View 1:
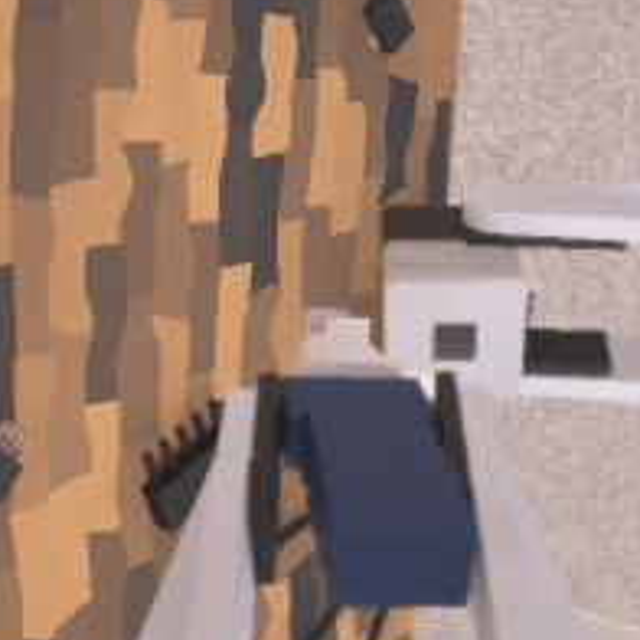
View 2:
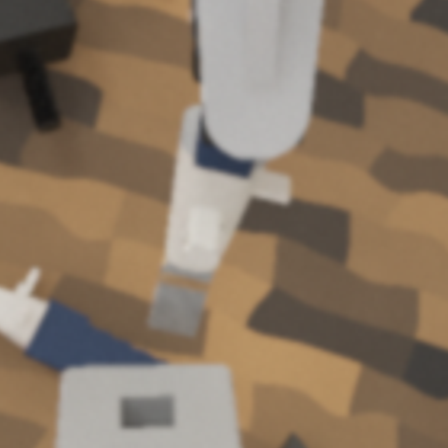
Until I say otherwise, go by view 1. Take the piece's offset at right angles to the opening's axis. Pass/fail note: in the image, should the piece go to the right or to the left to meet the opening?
To the right

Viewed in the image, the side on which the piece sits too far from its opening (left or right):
Left

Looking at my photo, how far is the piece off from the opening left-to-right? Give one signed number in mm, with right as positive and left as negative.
-18.2 mm

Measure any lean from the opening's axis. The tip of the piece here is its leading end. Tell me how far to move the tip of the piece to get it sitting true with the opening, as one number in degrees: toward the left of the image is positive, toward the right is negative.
-8°

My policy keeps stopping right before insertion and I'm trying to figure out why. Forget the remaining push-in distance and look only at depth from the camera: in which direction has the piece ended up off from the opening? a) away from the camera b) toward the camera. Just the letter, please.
b

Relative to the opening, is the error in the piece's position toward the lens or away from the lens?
Toward the lens

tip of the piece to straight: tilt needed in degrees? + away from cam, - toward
-12°
